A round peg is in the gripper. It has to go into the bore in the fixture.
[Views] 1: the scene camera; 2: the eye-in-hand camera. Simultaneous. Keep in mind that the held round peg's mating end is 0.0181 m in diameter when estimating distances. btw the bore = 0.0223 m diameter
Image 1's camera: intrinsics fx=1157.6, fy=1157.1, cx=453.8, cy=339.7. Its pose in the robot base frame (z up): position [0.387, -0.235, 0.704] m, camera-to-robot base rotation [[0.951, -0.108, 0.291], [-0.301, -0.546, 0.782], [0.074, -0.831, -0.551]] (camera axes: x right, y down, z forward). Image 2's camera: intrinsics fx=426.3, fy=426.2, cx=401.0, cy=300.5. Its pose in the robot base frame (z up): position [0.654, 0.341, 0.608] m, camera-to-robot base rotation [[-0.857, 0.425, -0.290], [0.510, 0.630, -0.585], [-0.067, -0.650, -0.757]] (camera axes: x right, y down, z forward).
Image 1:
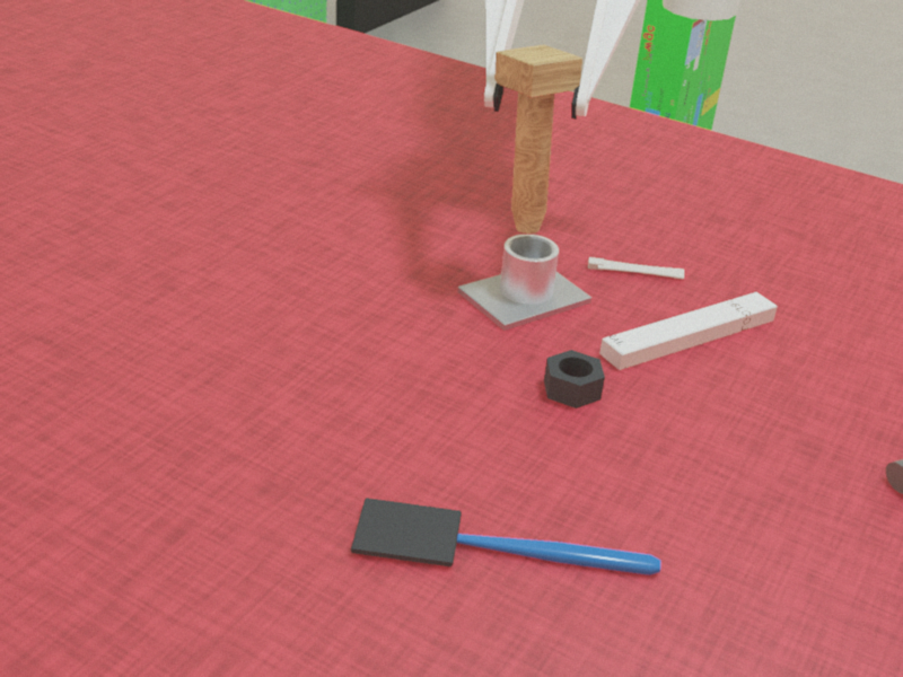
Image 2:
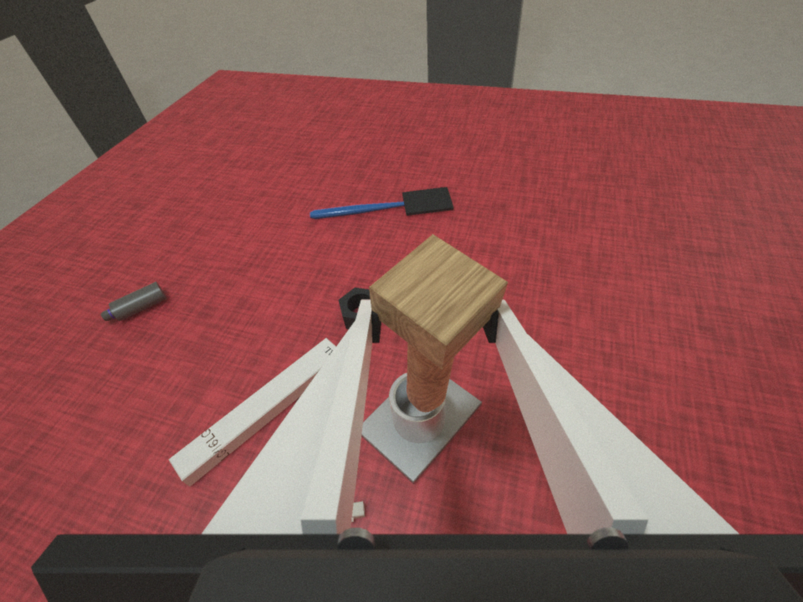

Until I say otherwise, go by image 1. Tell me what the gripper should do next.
Swing the round peg's rear end 3° right and 6° to the near side, pivoting on its tip. Move the round peg 3.2 mm right and 7.0 mm to the near side. Then slide it straight in.
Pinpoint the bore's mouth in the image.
(531, 247)
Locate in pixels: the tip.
(527, 229)
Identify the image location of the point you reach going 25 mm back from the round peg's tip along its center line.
(530, 183)
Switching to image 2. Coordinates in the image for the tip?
(425, 400)
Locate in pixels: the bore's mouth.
(417, 394)
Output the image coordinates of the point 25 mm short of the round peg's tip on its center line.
(427, 377)
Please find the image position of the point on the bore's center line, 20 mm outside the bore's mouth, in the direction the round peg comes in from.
(415, 374)
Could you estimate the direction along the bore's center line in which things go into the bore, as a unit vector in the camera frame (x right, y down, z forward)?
[0.07, 0.65, 0.76]
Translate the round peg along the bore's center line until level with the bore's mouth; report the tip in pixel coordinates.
(425, 406)
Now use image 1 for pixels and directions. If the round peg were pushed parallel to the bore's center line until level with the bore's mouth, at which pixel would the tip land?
(526, 240)
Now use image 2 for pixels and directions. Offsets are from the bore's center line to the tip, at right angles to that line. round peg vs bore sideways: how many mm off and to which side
3.8 mm, right
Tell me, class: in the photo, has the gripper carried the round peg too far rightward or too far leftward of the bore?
It has carried it too far rightward.
